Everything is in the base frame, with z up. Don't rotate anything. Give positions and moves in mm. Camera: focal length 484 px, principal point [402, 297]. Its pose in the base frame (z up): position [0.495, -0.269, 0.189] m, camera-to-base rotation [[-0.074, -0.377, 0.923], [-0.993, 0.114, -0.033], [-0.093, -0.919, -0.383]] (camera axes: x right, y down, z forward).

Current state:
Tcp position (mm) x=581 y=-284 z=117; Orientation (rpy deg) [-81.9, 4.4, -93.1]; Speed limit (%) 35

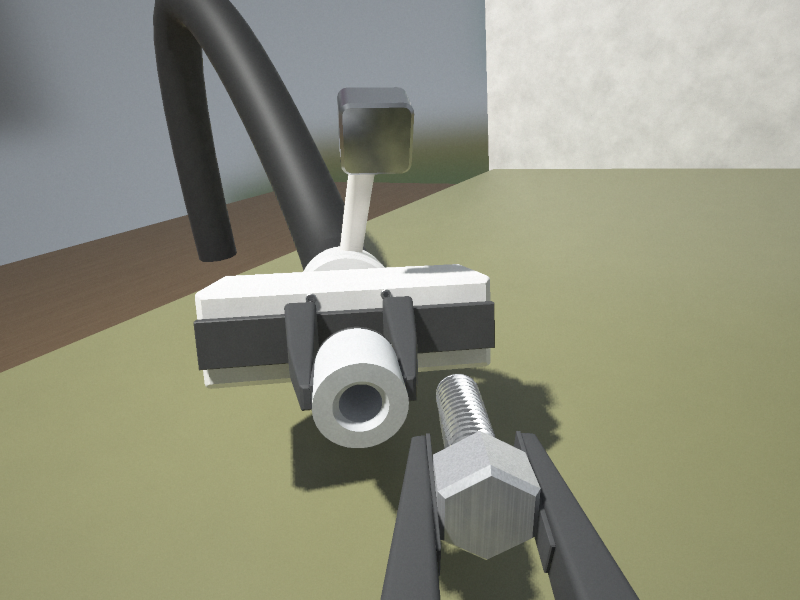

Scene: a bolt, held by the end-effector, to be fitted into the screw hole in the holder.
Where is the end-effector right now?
x=581 y=-284 z=117

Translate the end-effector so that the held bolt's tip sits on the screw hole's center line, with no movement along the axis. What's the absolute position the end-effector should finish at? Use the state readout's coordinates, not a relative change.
x=579 y=-258 z=113
